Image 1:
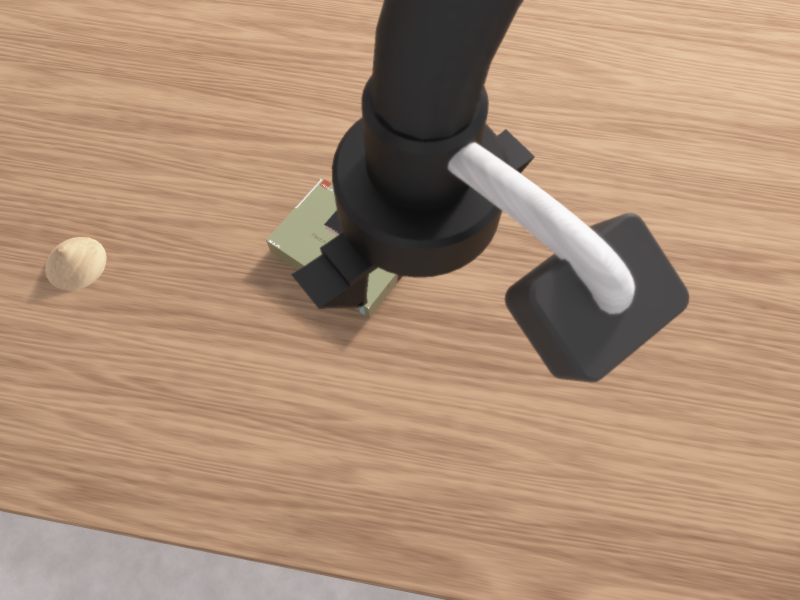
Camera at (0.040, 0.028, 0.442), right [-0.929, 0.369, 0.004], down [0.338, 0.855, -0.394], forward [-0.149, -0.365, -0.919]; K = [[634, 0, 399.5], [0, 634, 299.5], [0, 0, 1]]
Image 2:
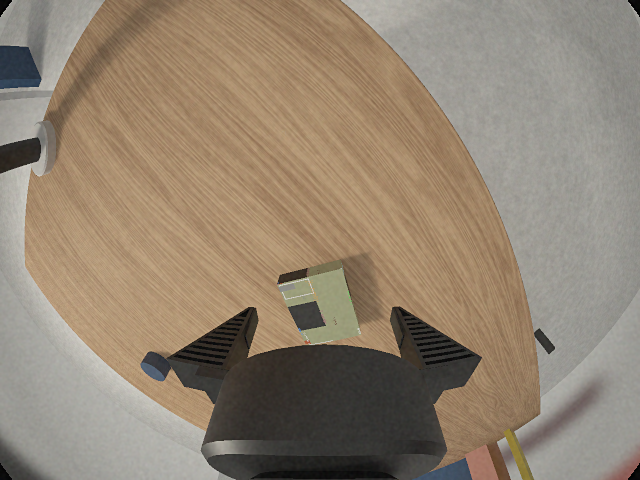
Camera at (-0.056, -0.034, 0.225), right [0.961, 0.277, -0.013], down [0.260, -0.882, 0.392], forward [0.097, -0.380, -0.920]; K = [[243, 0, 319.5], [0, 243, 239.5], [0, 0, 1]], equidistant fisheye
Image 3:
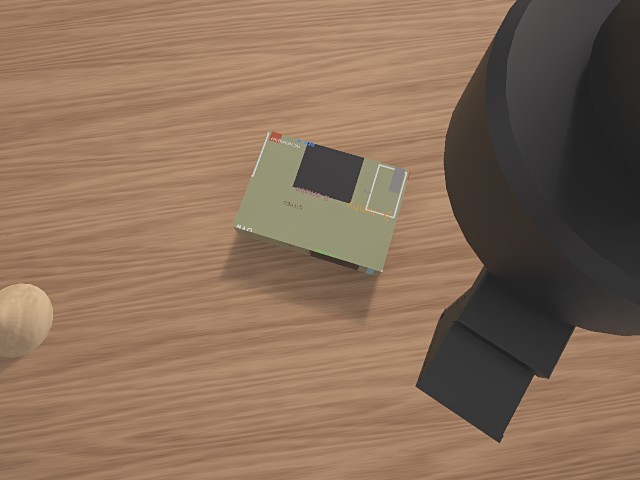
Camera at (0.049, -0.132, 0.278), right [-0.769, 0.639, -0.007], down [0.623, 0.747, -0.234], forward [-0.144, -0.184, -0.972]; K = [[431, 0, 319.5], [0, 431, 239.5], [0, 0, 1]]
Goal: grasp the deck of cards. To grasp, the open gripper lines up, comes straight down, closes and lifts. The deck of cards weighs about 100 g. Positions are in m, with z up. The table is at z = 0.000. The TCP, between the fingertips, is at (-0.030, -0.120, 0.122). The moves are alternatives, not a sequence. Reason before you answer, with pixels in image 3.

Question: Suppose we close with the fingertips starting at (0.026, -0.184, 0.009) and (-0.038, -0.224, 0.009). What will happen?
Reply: Open fingertips: (299, 255) and (335, 150)
Their height above the table: 0.009 m
Way in: clear.
The fingers overlap it by 0.010 m from their tips.
Width at the pads: 0.068 m
Once gripped, the pads press on it head-on.
Weight: about 100 g
Center of mass: (322, 203), 0.003 m horizontally from the middle of where it's gripped
The pads can hold that.
Answer: It's held firmly, and lifts cleanly.

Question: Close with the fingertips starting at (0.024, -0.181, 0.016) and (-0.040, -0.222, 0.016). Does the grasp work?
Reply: Open fingertips: (303, 254) and (340, 147)
Their height above the table: 0.016 m
Way in: clear.
The fingers overlap it by 0.003 m from their tips.
Width at the pads: 0.068 m
Once gripped, the pads press on it head-on.
Weight: about 100 g
Center of mass: (322, 203), 0.001 m horizontally from the middle of where it's gripped
The pads can hold that.
Answer: Yes.

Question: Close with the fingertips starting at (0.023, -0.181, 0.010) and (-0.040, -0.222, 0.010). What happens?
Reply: Open fingertips: (306, 256) and (340, 150)
Their height above the table: 0.010 m
Way in: clear.
The fingers overlap it by 0.009 m from their tips.
Width at the pads: 0.068 m
Once gripped, the pads press on it head-on.
Weight: about 100 g
Center of mass: (322, 203), 0.000 m horizontally from the middle of where it's gripped
The pads can hold that.
Answer: It's held firmly, and lifts cleanly.

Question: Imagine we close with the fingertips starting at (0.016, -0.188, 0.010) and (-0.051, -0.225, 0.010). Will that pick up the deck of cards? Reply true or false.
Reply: Open fingertips: (307, 240) and (348, 138)
Their height above the table: 0.010 m
Way in: a finger hits the deck of cards at (313, 240).
Answer: false

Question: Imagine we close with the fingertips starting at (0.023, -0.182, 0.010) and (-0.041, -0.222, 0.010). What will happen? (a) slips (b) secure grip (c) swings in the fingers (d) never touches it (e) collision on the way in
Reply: Open fingertips: (304, 255) and (340, 149)
Their height above the table: 0.010 m
Way in: clear.
The fingers overlap it by 0.009 m from their tips.
Width at the pads: 0.068 m
Once gripped, the pads press on it head-on.
Weight: about 100 g
Center of mass: (322, 203), 0.001 m horizontally from the middle of where it's gripped
The pads can hold that.
Answer: b

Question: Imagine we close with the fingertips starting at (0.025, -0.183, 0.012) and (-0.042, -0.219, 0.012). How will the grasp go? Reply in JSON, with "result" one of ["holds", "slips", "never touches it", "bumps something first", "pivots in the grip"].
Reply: Open fingertips: (301, 255) and (344, 151)
Their height above the table: 0.012 m
Way in: clear.
The fingers overlap it by 0.008 m from their tips.
Width at the pads: 0.068 m
Once gripped, the pads press on it head-on.
Weight: about 100 g
Center of mass: (322, 203), 0.001 m horizontally from the middle of where it's gripped
The pads can hold that.
Answer: {"result": "holds"}

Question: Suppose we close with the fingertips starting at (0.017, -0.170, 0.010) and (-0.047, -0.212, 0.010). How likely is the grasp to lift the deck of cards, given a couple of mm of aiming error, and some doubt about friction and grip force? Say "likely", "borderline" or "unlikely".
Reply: Open fingertips: (324, 262) and (357, 155)
Their height above the table: 0.010 m
Way in: clear.
The fingers overlap it by 0.009 m from their tips.
Width at the pads: 0.068 m
Once gripped, the pads press on it head-on.
Weight: about 100 g
Center of mass: (322, 203), 0.012 m horizontally from the middle of where it's gripped
The pads can hold that.
Answer: likely
